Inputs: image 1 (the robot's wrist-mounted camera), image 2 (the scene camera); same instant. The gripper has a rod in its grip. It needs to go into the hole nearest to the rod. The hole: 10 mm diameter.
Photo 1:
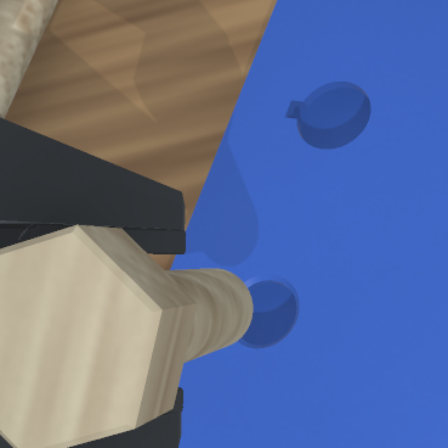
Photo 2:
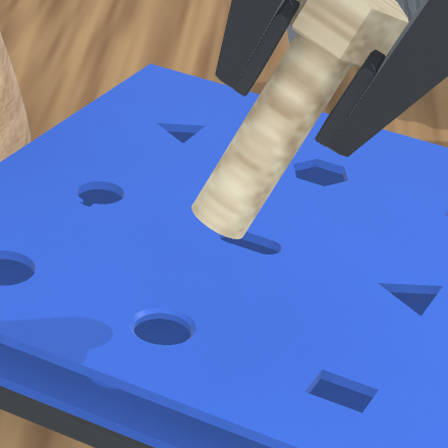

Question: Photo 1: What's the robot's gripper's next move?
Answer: Tilt the rod's back end 8° left and 24° toward the top of the picture, pivoting on its leading end. Shift the rod 2.2 mm left and 7.1 mm toward the top of the picture. Then push it straight in.
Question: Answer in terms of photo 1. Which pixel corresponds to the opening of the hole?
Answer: [262, 310]
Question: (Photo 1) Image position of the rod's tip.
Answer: [213, 308]
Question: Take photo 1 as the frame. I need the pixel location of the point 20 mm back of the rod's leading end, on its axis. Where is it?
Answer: [158, 320]
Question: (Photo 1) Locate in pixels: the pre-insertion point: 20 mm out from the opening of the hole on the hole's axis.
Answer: [202, 257]
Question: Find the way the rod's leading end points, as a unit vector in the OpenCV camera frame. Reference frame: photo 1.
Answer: [0.14, -0.02, 0.99]
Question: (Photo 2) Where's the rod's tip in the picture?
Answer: [217, 220]
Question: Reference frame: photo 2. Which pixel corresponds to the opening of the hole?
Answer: [162, 326]
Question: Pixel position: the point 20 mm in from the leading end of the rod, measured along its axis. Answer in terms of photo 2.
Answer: [281, 119]
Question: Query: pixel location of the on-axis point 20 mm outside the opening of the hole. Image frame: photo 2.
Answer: [171, 223]
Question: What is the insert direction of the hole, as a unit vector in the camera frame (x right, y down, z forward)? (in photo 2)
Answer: [-0.07, 0.85, 0.52]
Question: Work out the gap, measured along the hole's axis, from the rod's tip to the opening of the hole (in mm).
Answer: 20.4
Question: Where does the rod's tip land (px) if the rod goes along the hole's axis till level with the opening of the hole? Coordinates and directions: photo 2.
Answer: [206, 325]
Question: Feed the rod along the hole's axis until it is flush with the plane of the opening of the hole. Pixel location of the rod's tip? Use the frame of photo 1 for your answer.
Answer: [275, 356]
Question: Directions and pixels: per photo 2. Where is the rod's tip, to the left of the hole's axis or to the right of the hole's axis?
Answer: Right
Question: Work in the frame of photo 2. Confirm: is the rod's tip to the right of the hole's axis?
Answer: Yes
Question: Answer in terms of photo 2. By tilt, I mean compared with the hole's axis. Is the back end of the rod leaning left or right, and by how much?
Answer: Right, 24°
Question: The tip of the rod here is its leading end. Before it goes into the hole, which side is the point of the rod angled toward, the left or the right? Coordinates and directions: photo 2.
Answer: It's angled toward the left.
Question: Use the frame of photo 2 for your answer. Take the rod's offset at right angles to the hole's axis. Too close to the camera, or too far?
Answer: Too far.
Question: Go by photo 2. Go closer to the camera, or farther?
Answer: Closer.
